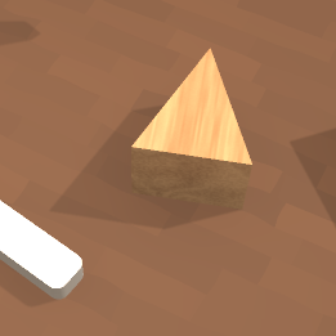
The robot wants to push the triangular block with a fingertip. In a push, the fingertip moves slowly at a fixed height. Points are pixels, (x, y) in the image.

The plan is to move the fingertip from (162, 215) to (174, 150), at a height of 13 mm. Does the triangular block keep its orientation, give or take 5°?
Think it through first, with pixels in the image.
In the image, it goes mostly up.
The center of mass is at (195, 142). Projected to the push's height, it's at (194, 148).
The push's line passes left of the center of mass.
Pushing up, left of the center of mass, turns it clockwise.
Answer: No
